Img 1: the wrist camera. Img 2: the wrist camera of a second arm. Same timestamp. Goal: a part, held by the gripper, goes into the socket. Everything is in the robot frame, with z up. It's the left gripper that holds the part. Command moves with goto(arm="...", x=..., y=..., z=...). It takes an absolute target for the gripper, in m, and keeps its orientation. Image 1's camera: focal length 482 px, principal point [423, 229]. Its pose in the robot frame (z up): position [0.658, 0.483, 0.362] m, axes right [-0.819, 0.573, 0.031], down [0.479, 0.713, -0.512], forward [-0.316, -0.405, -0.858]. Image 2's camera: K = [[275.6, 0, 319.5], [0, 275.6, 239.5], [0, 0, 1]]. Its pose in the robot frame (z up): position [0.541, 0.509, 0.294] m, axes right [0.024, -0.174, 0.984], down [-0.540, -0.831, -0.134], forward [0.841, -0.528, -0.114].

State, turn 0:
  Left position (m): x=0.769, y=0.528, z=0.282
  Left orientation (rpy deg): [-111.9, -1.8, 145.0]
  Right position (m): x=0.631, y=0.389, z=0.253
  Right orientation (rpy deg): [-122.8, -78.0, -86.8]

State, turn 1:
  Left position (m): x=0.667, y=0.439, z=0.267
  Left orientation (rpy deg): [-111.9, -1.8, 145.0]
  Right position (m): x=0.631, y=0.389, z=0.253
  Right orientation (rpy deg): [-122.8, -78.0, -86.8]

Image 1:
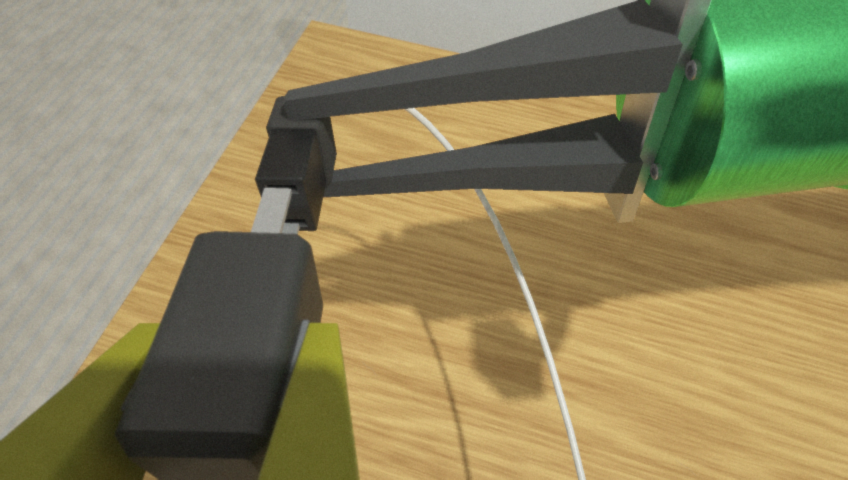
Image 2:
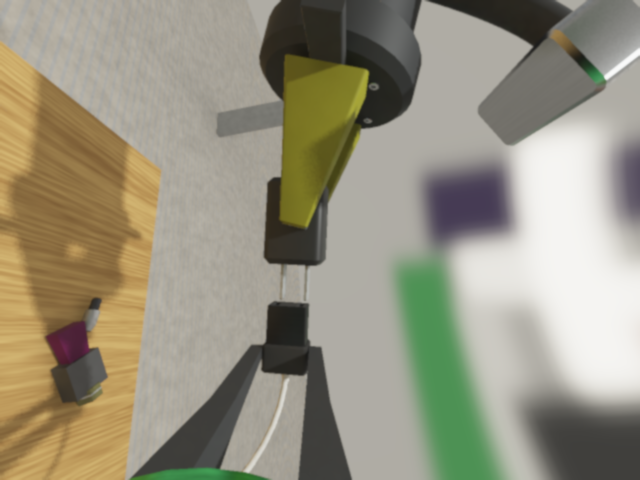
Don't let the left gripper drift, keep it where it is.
goto(arm="left", x=0.667, y=0.439, z=0.267)
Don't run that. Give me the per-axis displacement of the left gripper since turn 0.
x=-0.102, y=-0.089, z=-0.015
